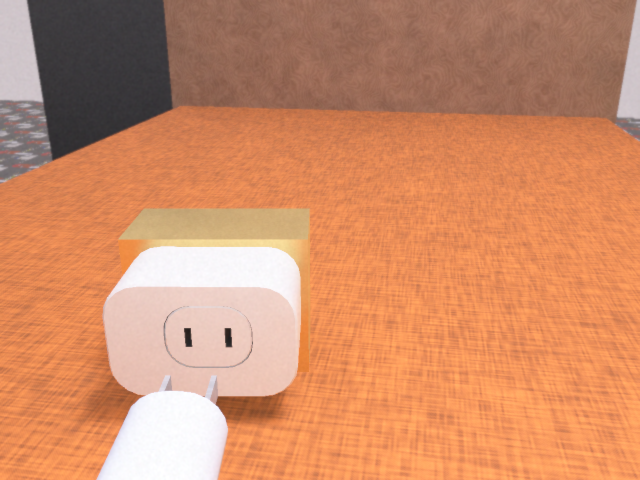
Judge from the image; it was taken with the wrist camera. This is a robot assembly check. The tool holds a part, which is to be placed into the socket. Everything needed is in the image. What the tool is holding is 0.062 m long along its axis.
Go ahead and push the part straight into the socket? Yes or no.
Yes. It's lined up and straight, so push it straight in.
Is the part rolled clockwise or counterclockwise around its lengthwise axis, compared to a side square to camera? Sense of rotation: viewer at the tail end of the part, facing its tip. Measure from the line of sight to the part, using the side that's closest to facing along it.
Counterclockwise
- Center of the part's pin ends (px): x=192, y=384
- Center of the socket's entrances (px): x=208, y=337
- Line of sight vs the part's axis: 36 degrees
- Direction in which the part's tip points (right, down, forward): [0.01, -0.36, 0.93]
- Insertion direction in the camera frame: [0.00, -0.36, 0.93]
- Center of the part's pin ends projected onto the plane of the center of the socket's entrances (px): x=207, y=337
